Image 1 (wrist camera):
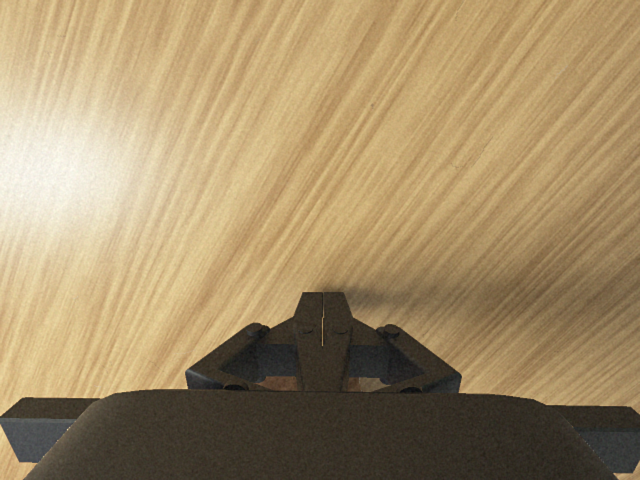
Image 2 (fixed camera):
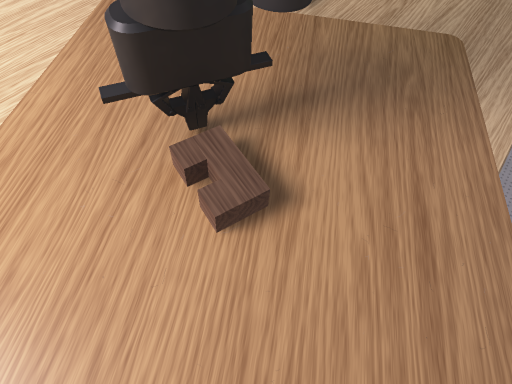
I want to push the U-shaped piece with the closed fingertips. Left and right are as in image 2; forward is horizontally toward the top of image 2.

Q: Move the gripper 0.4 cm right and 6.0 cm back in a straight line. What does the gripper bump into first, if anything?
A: The U-shaped piece
